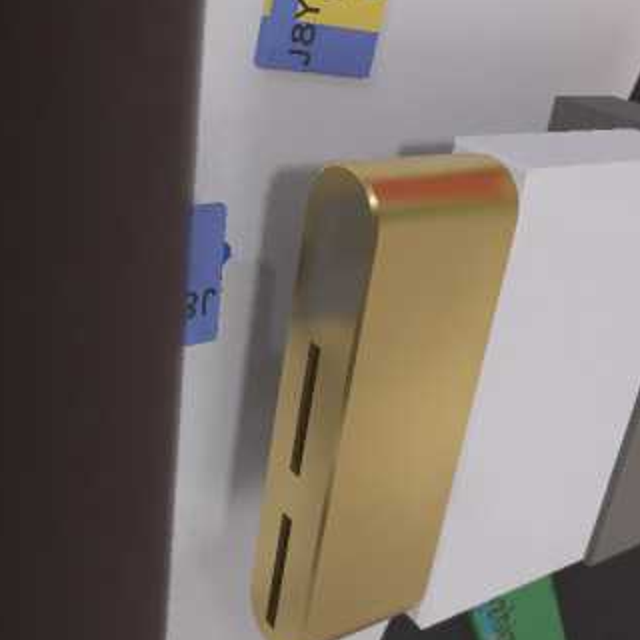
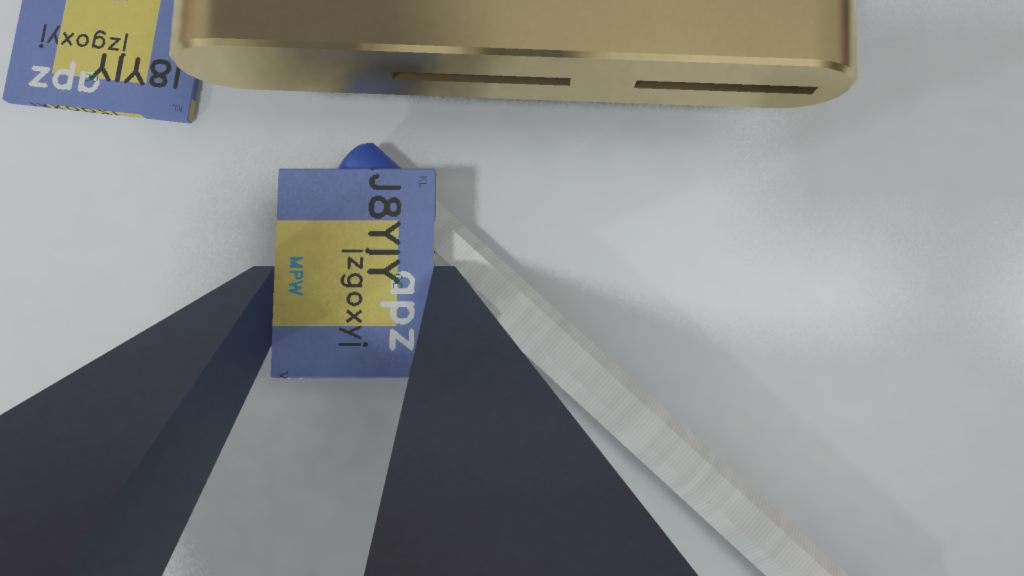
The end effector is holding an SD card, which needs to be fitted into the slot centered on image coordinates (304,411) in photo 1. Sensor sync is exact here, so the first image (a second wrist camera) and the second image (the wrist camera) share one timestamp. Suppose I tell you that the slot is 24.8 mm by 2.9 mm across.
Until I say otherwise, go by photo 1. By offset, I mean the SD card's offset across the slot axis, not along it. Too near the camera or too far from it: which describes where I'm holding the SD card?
Too far from it.
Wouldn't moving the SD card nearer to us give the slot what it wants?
Yes
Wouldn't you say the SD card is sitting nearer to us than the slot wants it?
No
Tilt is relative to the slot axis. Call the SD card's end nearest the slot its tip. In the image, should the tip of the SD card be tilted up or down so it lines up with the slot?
down
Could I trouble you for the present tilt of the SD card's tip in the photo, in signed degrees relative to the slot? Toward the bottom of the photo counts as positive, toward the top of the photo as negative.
-2°
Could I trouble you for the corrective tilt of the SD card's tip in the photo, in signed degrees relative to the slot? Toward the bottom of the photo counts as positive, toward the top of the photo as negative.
+2°
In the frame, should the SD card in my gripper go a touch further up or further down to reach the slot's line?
down
